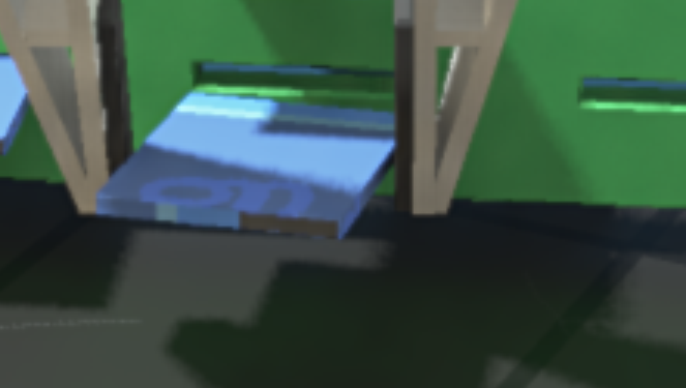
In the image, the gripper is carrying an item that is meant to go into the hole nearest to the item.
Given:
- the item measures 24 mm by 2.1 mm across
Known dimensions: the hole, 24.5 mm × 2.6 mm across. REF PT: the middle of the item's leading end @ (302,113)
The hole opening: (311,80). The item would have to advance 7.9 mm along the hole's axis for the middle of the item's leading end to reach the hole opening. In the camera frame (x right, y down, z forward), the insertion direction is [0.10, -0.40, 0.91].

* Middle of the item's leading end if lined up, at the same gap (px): (302,111)
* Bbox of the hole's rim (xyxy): [196, 64, 426, 96]
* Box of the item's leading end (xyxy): [190, 93, 415, 133]
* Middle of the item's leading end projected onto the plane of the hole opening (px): (311,82)
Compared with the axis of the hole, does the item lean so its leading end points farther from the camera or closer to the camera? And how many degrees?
Farther, 4°
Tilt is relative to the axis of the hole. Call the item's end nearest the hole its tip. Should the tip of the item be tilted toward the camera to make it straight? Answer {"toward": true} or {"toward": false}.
{"toward": true}
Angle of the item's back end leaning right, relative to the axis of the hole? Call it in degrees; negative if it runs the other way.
-9
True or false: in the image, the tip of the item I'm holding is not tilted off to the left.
True
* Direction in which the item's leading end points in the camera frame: [0.23, -0.28, 0.93]
